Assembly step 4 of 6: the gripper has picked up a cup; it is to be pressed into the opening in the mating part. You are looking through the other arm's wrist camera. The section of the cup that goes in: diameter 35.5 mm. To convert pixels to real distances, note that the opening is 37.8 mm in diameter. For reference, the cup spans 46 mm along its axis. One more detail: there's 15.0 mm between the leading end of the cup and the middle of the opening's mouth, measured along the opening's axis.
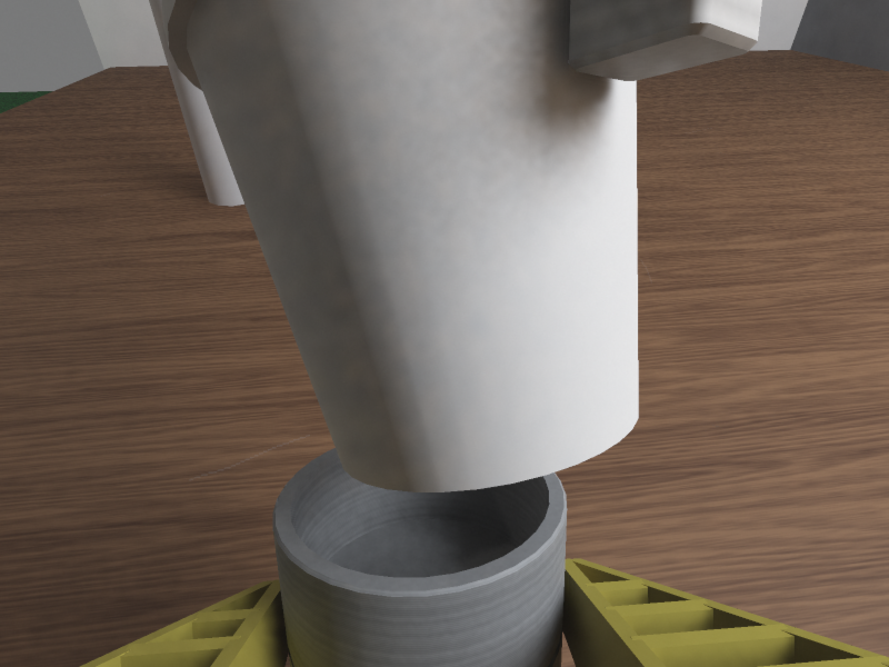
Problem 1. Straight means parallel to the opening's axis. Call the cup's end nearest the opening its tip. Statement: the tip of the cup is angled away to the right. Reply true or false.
true
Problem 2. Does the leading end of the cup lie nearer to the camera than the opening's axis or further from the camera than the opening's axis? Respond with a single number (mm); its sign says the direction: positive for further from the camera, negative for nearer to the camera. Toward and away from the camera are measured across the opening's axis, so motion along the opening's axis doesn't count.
-10.5
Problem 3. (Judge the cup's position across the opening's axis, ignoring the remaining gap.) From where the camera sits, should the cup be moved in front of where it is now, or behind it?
behind
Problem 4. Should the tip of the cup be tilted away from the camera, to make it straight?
Yes
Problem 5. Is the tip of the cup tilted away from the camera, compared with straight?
No
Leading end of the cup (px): (484, 422)
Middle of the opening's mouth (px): (421, 487)
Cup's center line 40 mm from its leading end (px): (421, 82)
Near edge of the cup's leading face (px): (497, 486)
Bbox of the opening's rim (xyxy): [291, 432, 548, 577]
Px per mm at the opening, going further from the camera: 3.6
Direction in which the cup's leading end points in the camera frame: [0.19, 0.97, 0.13]
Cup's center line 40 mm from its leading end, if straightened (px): (481, 62)
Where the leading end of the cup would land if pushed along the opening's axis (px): (485, 529)
